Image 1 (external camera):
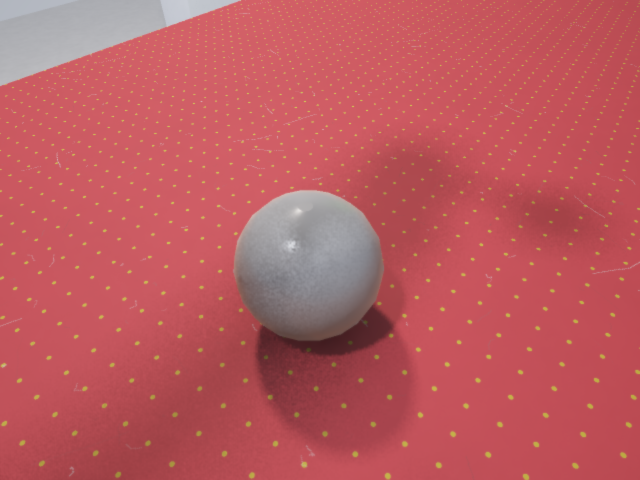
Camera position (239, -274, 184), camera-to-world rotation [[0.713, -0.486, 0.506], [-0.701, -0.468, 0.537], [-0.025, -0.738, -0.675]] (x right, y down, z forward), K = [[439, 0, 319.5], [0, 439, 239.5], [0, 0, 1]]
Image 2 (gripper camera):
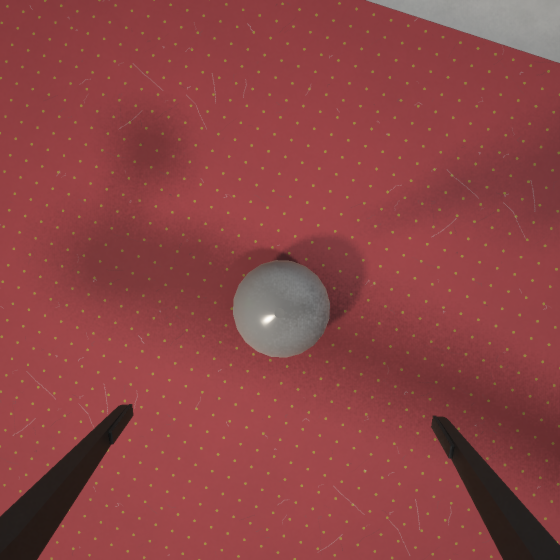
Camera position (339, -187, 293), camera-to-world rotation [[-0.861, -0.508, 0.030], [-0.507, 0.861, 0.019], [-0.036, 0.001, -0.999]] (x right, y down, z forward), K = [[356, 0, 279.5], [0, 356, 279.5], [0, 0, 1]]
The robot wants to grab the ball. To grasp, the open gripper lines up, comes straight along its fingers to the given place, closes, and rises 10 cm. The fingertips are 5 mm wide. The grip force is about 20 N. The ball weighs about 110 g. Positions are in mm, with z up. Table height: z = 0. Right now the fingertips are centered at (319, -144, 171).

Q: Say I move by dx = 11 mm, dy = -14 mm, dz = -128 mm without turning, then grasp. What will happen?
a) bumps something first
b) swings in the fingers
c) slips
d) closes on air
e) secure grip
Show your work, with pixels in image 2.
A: Open fingertips: (210, 318) and (357, 323)
Their height above the table: 43 mm
Way in: clear.
The fingers overlap it by 25 mm from their tips.
Width at the pads: 65 mm
Once gripped, the pads press on it about 20° from head-on.
Weight: about 110 g
Center of mass: (281, 308)
The pads can hold that.
Answer: e
